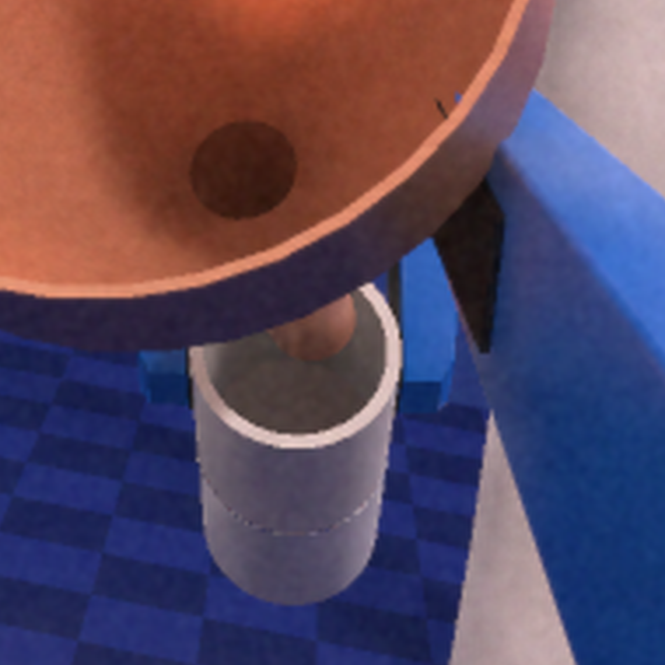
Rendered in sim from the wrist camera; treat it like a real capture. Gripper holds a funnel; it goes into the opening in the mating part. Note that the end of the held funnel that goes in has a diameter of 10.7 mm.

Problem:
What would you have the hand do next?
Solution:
Tilt the funnel's back end 10° right and 3° to the far side, pivoting on its tip. Then slide it straight in.
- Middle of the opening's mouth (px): (294, 347)
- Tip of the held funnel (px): (311, 319)
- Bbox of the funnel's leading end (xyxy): [268, 278, 355, 361]
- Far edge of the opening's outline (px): (297, 263)
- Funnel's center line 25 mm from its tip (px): (267, 222)
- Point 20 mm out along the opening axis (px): (297, 262)
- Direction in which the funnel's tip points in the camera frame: [0.28, 0.46, 0.84]
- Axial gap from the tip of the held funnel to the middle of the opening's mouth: 1.4 mm
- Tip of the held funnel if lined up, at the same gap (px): (294, 342)
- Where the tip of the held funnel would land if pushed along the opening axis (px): (311, 325)
